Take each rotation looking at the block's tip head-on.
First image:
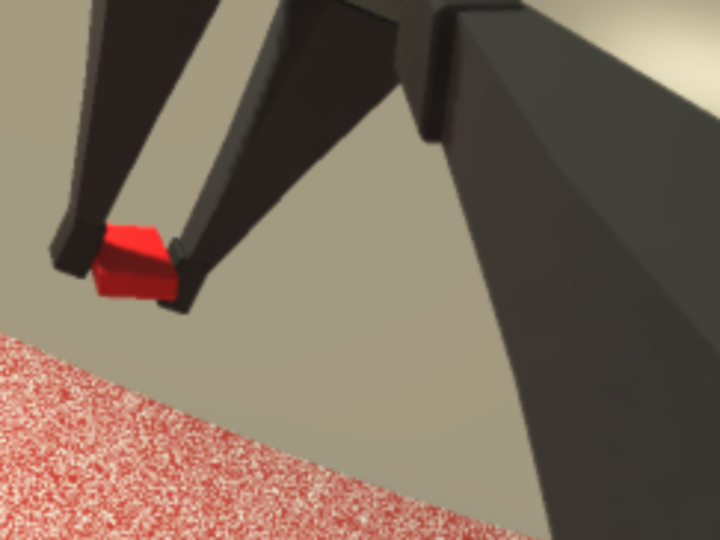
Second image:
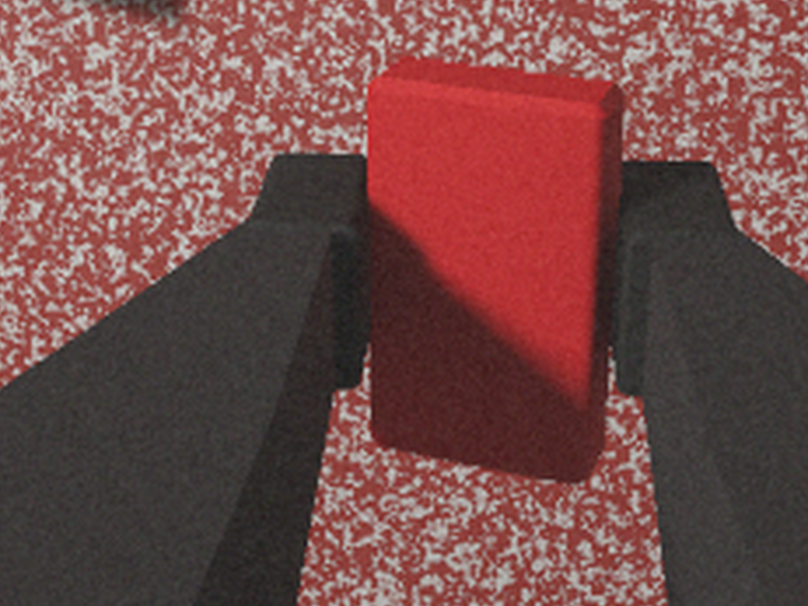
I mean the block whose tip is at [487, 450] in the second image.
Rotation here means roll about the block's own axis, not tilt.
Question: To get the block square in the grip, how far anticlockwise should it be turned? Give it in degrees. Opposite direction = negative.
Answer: -18
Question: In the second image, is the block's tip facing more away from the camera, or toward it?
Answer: Away
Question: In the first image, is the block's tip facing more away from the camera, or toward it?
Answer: Toward
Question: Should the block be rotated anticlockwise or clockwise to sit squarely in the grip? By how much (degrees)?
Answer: Clockwise, 18°
